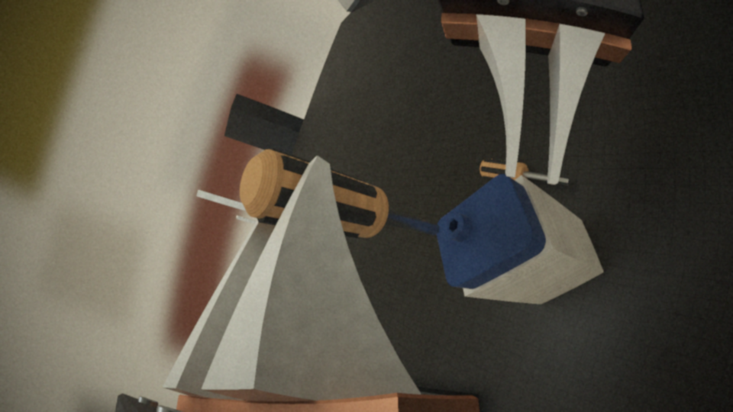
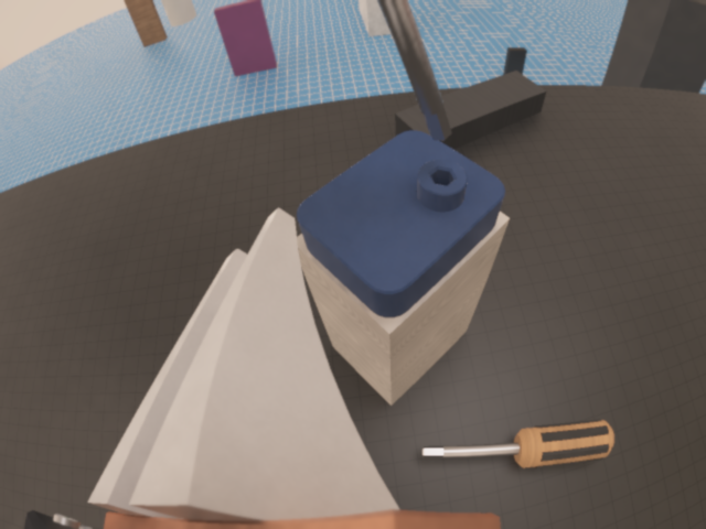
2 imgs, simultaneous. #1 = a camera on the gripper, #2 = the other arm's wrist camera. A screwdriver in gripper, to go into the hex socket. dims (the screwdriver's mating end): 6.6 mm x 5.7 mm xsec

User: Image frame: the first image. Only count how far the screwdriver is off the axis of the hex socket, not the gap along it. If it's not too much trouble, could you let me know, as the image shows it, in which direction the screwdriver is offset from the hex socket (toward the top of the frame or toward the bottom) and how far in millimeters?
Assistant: Toward the bottom of the frame, 5 mm
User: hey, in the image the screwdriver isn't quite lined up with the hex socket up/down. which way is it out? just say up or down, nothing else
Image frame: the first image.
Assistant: down
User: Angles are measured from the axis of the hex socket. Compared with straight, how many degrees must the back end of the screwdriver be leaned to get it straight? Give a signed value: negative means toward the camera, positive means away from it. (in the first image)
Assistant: +17°
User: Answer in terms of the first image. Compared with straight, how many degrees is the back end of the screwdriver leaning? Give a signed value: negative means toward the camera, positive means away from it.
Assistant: -17°
